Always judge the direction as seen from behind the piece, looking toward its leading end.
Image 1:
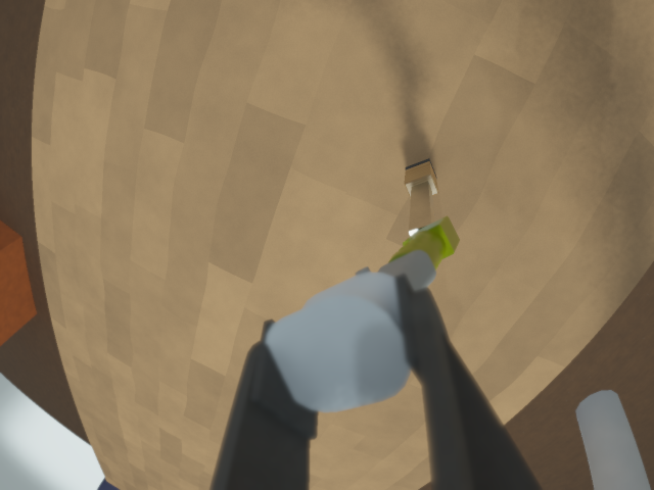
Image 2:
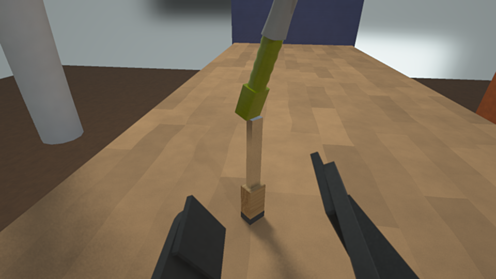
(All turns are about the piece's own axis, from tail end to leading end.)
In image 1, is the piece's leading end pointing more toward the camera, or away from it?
away

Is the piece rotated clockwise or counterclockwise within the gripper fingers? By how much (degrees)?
6° counterclockwise
